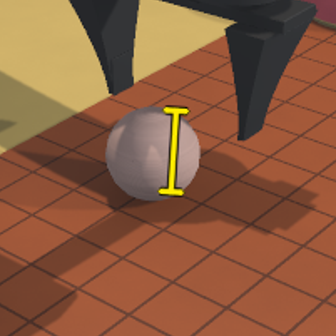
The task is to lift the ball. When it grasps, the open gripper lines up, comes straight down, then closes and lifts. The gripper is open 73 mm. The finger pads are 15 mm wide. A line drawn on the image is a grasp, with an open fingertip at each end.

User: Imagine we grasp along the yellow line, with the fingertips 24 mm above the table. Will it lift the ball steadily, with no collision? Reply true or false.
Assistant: true
